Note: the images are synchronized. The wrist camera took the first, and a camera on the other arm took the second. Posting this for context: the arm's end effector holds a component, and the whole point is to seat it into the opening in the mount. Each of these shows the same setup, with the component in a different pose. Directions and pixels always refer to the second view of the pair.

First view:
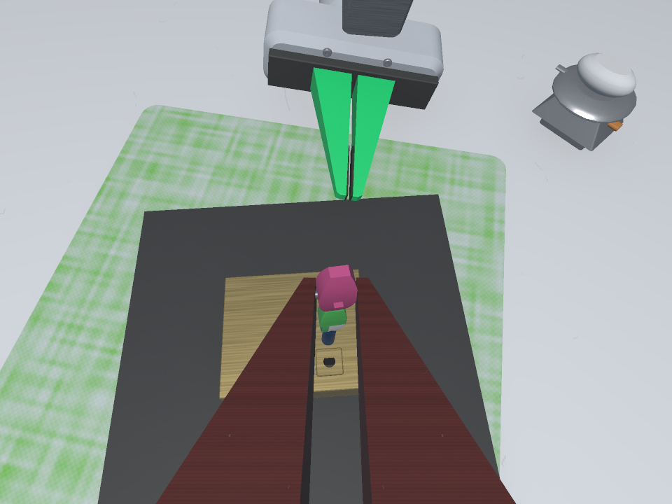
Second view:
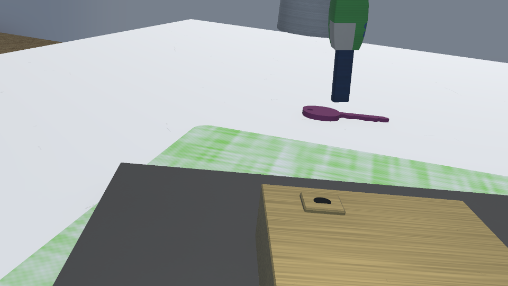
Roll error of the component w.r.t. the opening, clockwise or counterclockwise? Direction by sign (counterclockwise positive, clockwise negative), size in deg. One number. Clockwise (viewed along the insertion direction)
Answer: 6
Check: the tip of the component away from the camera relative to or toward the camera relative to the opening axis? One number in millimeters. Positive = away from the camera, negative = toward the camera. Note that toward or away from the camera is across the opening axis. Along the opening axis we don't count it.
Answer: -1.3
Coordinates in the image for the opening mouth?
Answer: x=322, y=201
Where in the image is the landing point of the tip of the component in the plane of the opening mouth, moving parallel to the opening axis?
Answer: x=323, y=203

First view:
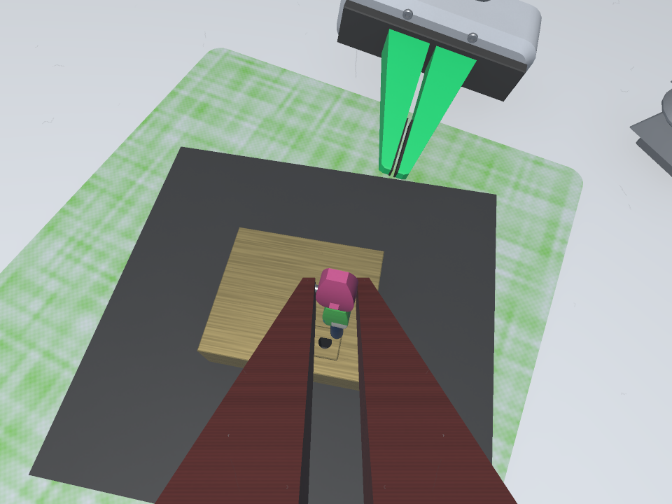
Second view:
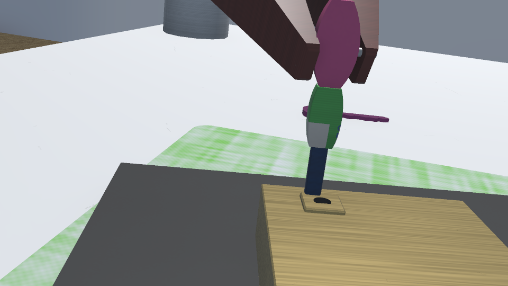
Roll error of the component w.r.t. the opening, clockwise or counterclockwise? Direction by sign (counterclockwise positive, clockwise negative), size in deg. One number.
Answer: -2
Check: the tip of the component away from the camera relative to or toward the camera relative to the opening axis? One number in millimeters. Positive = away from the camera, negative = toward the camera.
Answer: -3.8
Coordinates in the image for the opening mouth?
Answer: x=322, y=201
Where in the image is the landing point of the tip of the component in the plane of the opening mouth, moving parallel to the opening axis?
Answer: x=310, y=204
